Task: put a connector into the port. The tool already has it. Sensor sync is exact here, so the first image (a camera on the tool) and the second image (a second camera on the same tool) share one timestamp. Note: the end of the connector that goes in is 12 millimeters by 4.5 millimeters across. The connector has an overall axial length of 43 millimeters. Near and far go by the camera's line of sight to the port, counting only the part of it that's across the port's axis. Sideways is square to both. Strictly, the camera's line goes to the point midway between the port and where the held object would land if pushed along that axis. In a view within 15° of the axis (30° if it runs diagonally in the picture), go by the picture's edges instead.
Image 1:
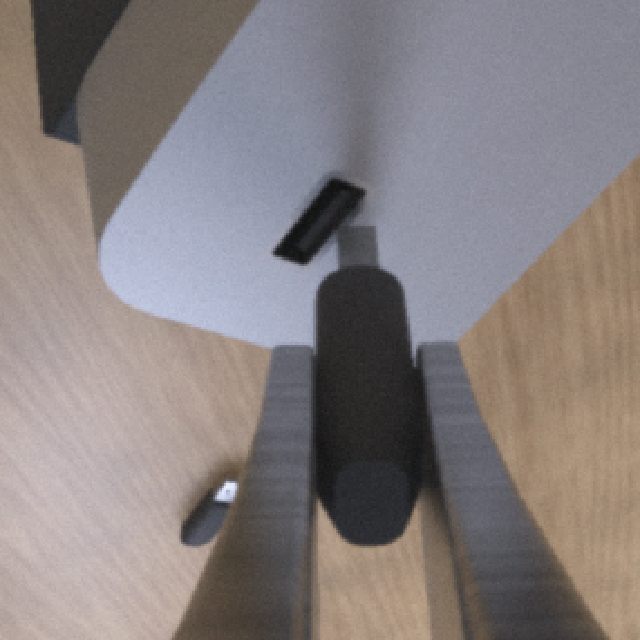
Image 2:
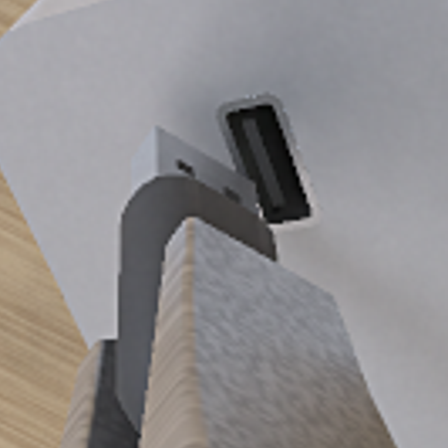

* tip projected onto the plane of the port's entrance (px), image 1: (350, 253)
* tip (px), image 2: (194, 171)
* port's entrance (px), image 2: (269, 165)
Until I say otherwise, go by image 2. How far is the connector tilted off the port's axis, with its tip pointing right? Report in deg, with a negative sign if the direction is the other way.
-17
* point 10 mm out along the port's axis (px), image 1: (339, 282)
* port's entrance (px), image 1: (318, 222)
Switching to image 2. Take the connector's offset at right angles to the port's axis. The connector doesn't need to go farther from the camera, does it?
No, it doesn't.
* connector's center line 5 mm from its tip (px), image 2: (195, 196)
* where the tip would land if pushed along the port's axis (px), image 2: (204, 156)
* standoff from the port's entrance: 3.0 mm
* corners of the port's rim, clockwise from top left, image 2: (223, 112), (272, 101), (314, 217), (267, 225)
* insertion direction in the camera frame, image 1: [-0.26, -0.80, 0.54]
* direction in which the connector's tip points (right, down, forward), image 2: [-0.03, -0.63, 0.77]
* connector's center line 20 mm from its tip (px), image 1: (362, 362)
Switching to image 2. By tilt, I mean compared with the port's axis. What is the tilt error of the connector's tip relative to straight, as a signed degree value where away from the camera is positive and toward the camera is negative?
+12°
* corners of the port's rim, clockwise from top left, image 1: (332, 175), (368, 190), (305, 267), (269, 254)
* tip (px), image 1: (356, 270)
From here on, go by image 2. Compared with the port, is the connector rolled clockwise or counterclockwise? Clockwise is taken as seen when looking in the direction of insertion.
counterclockwise
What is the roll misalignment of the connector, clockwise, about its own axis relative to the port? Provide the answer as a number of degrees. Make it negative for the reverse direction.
-35
